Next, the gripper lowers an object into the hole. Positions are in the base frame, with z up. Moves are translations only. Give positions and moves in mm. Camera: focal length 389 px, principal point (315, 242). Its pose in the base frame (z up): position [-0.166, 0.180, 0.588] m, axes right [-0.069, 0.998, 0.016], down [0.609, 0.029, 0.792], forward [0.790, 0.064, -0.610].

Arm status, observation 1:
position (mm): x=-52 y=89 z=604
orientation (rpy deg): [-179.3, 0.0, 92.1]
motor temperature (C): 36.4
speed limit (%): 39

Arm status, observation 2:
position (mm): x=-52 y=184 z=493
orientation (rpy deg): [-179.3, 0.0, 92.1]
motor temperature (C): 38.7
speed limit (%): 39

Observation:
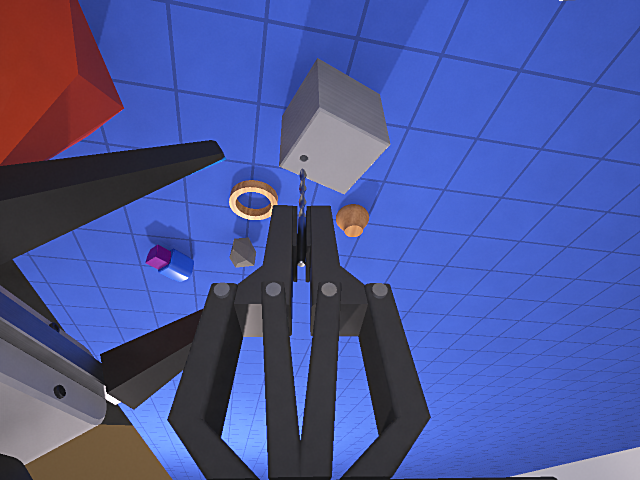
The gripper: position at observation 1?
x=-52 y=89 z=604

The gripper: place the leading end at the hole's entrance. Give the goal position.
x=-49 y=184 z=481
